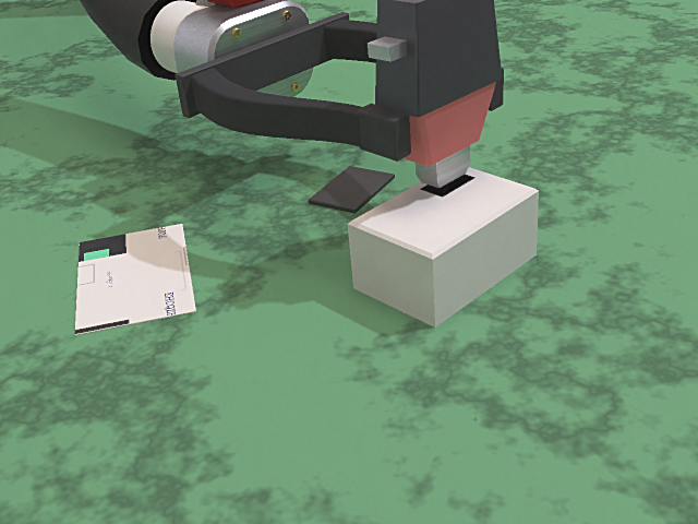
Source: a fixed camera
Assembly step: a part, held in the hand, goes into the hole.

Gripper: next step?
Swing the part's top 2 degrees nearer to the camera, pivoting on its tip. Move the part 1.8 mm to the right and 0.8 mm further from the camera. Then slide it straight in.
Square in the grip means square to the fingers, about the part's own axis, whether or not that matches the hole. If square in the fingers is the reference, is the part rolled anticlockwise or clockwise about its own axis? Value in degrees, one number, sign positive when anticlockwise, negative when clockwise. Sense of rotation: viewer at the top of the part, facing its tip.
0
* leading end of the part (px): [443, 177]
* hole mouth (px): [447, 183]
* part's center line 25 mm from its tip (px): [441, 126]
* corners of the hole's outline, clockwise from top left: [419, 189], [452, 170], [475, 177], [442, 197]
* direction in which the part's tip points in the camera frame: [0.09, 0.86, 0.50]
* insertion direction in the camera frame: [0.08, 0.84, 0.53]
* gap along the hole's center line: 3.4 mm
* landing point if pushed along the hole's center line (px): [443, 184]
